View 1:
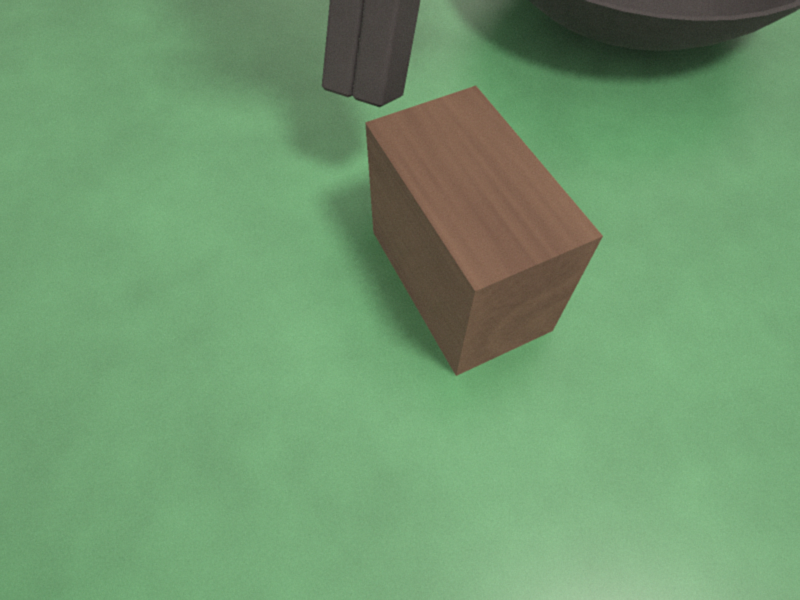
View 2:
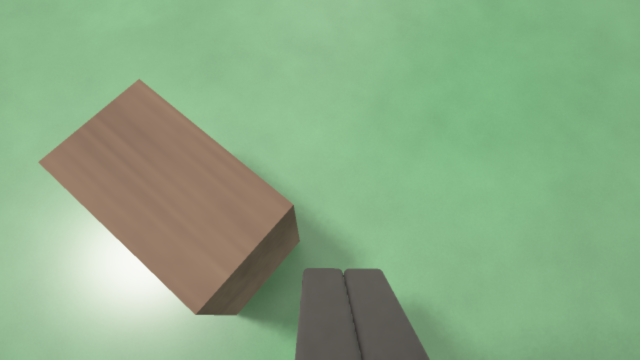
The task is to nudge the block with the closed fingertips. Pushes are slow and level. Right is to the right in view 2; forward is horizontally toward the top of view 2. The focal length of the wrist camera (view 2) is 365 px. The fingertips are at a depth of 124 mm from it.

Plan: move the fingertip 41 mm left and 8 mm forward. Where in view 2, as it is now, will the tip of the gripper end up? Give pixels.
(223, 274)

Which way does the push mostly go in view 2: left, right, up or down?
left

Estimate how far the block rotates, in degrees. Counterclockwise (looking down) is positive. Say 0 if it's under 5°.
-15

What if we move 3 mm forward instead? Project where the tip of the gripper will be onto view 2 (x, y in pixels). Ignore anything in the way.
(342, 292)

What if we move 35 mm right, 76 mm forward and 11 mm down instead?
(414, 121)

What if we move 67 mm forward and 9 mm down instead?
(337, 136)
